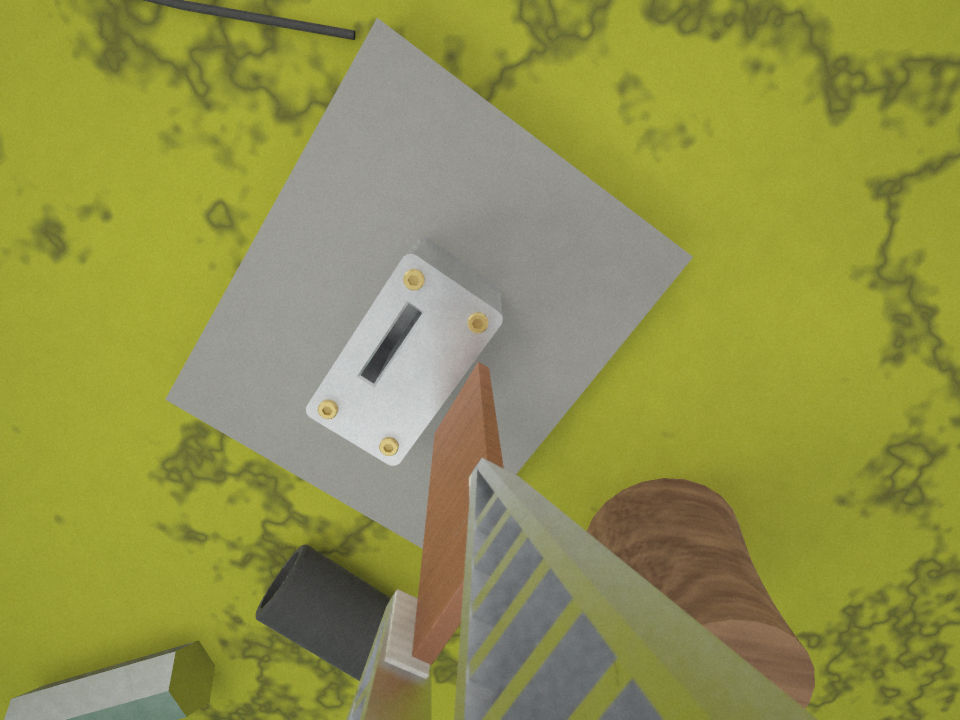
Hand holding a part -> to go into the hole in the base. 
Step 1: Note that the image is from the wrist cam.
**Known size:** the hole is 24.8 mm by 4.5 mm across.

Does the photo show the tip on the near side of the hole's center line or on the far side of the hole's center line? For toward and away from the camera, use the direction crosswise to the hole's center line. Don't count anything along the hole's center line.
far side
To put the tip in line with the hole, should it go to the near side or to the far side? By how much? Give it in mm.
near side, 7.6 mm
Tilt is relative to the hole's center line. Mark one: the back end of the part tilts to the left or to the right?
right
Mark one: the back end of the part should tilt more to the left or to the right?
left
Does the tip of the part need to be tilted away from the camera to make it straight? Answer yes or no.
no
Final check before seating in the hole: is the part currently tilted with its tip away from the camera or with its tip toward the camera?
It is tilted with its tip 2.1° away from the camera.
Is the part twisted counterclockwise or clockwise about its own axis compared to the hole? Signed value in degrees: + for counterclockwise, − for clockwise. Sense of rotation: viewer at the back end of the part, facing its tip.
4.4
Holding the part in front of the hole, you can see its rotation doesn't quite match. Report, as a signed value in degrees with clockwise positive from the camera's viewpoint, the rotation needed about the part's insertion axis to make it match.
+4.4 degrees
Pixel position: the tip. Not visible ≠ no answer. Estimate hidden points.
[461, 400]
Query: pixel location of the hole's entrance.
[390, 345]
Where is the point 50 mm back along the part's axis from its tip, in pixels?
[461, 498]
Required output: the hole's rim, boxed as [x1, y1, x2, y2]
[359, 304, 422, 384]
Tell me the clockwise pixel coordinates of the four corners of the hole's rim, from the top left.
[407, 304], [422, 313], [373, 384], [359, 376]
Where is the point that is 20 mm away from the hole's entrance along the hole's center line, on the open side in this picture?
[376, 370]
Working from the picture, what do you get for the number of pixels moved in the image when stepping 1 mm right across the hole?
3.7
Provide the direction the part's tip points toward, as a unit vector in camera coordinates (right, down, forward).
[-0.03, -0.30, 0.95]
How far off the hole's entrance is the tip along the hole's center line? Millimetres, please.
4.8 mm
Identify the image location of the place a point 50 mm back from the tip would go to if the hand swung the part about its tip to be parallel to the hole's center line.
[449, 504]
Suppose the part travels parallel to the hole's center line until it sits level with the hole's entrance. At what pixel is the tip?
[462, 393]
